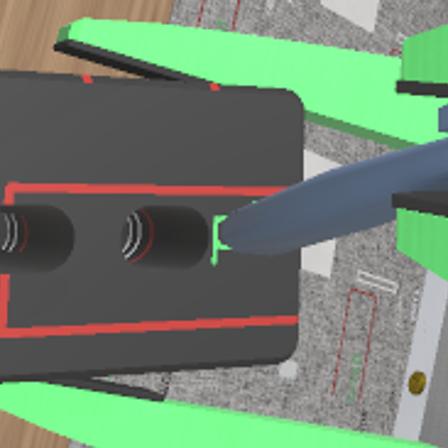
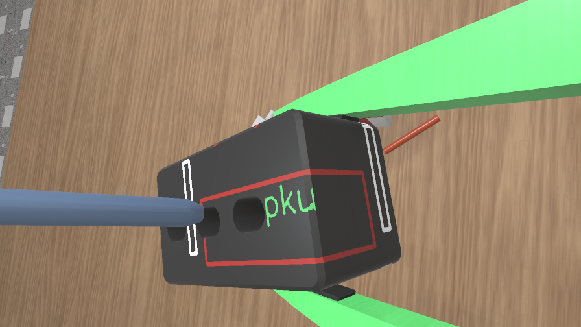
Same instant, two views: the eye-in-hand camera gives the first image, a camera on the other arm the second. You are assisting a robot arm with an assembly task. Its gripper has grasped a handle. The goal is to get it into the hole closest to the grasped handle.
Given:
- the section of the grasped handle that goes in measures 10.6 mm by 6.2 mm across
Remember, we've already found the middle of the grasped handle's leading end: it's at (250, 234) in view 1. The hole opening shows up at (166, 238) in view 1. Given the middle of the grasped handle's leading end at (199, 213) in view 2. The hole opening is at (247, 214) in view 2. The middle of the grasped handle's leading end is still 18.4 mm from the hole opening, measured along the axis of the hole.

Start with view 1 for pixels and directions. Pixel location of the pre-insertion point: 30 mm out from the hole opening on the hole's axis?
(250, 245)

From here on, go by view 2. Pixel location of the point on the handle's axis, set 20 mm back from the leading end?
(103, 210)

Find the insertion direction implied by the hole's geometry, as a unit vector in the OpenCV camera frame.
[0.70, 0.03, 0.71]

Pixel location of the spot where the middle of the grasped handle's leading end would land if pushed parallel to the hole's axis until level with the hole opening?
(259, 208)

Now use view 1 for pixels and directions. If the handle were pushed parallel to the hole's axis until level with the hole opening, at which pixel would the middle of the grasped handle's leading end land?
(199, 231)

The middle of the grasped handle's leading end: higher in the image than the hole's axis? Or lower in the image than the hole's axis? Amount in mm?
1 mm higher

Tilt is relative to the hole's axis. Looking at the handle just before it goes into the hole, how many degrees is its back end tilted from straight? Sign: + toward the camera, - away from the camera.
+11°

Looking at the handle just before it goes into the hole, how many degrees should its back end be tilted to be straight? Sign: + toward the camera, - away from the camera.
-11°

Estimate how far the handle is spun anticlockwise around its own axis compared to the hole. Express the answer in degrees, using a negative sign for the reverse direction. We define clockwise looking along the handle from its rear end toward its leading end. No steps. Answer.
-6

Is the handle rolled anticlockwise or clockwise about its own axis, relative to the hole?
Clockwise

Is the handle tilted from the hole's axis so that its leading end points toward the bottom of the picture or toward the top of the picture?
Down

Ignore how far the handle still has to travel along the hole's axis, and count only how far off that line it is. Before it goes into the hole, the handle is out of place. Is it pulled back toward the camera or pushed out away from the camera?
Pushed out

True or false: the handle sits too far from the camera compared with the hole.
True

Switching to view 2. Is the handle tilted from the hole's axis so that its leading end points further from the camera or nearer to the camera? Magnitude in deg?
11° nearer

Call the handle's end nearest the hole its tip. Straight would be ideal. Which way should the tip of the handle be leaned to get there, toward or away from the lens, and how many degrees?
Away from the lens, 11°
